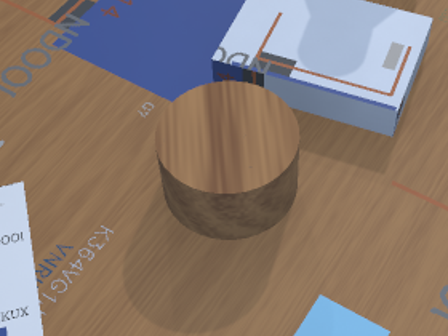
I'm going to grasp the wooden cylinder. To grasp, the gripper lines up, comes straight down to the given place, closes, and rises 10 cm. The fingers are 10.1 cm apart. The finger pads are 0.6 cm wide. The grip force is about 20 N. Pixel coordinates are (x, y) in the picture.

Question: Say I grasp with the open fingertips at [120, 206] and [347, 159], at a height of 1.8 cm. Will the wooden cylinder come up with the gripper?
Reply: Yes.
